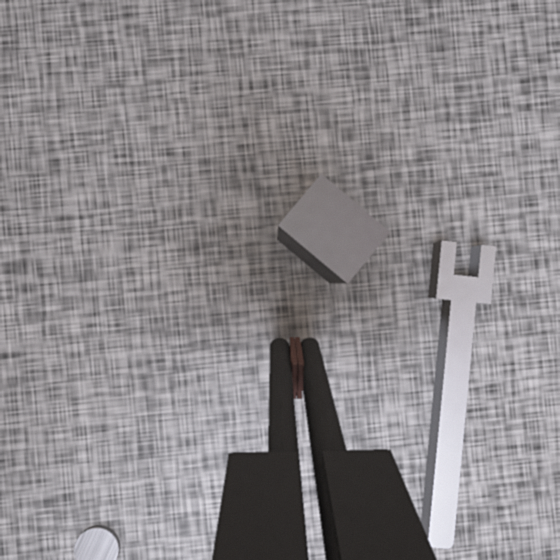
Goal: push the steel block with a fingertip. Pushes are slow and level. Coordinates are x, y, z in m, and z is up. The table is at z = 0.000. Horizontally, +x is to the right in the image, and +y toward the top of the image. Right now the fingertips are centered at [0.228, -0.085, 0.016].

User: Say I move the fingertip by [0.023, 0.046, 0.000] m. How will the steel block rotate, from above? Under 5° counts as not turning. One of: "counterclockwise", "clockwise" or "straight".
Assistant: counterclockwise

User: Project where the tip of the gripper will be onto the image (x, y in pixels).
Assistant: [339, 264]

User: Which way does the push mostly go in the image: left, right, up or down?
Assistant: up
